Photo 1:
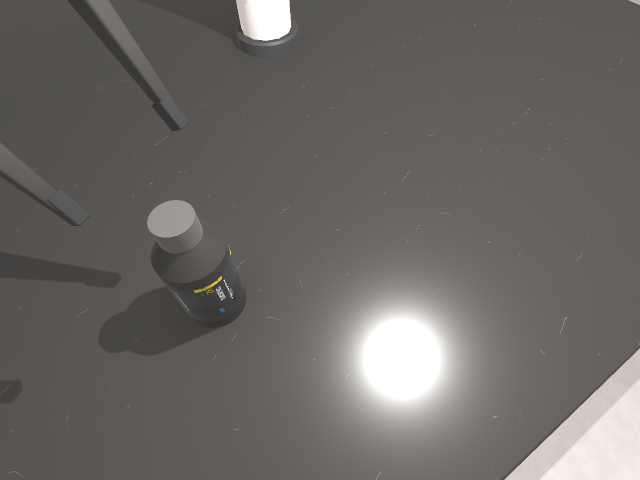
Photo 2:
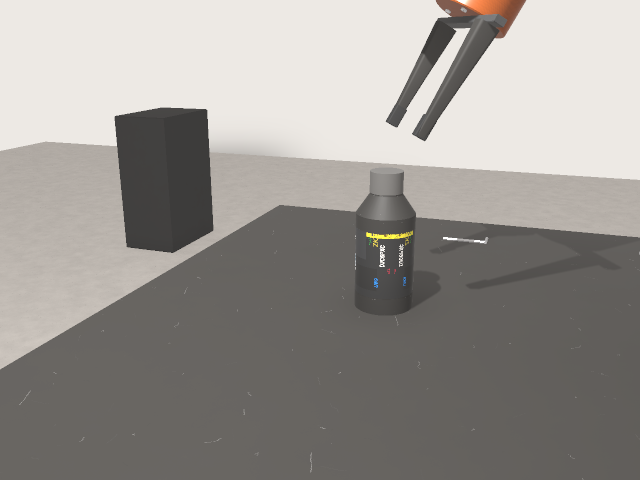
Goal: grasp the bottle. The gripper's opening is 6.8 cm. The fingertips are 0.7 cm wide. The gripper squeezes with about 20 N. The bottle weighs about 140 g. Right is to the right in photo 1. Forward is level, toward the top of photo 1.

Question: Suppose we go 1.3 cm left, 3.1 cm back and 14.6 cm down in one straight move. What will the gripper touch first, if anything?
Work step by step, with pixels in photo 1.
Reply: Path of the gripper's tip: (135, 169) to (183, 322)
Height above the table: 15.2 cm to 0.6 cm
After 7.0 cm, a finger hits the bottle at (196, 220).
Answer: The bottle
